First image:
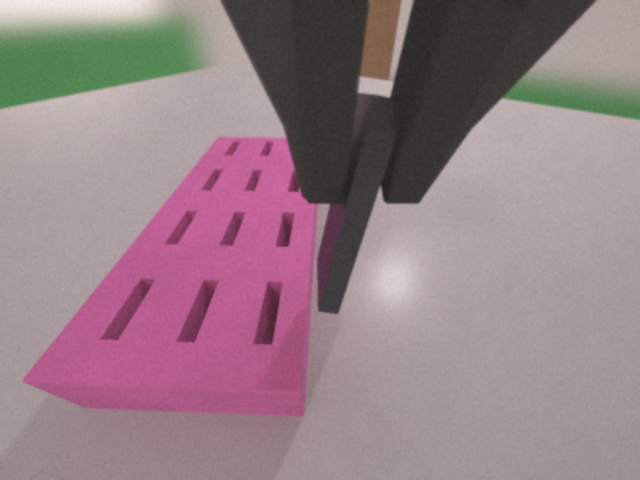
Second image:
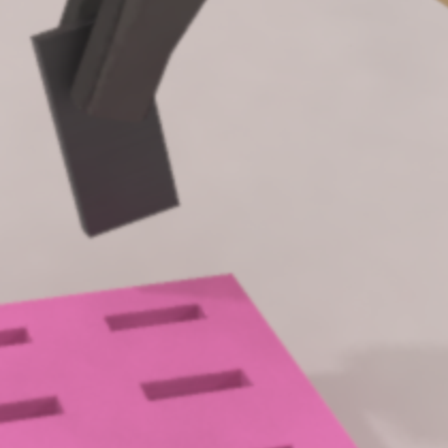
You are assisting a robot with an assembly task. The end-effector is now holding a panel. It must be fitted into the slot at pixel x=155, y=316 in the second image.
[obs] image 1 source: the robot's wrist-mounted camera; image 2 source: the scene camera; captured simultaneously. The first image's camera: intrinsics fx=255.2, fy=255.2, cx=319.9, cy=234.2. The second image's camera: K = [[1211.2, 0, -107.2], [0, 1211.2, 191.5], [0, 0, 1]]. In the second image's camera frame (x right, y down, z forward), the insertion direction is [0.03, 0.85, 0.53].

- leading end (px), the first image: [326, 283]
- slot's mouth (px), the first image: [269, 309]
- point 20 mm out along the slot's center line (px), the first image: [260, 273]
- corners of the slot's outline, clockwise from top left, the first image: [267, 281], [282, 281], [272, 344], [253, 343]
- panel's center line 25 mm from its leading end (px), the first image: [346, 208]
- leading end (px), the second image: [131, 218]
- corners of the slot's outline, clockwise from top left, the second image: [102, 315], [198, 302], [208, 317], [111, 331]
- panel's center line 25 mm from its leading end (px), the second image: [107, 124]
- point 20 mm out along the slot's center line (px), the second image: [163, 245]
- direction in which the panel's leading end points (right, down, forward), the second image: [0.29, 0.88, 0.38]
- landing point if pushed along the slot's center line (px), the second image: [126, 270]
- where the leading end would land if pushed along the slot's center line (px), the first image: [325, 310]
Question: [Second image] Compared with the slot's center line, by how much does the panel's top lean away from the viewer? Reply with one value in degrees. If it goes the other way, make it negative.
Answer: 5
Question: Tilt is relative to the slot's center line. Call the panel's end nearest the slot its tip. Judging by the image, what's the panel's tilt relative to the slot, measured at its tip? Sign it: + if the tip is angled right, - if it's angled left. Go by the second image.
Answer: 17°
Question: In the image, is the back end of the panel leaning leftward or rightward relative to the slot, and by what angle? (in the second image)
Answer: Leftward, 17°
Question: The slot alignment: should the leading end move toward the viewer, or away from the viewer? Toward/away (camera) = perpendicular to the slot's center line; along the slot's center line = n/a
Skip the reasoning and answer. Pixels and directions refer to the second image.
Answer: toward
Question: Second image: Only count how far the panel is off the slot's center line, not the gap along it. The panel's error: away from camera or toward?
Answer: Away from the camera.
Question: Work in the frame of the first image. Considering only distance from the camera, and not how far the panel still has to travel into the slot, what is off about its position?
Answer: It is too close to the camera
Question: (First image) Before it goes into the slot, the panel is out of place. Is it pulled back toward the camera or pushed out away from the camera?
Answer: Pulled back
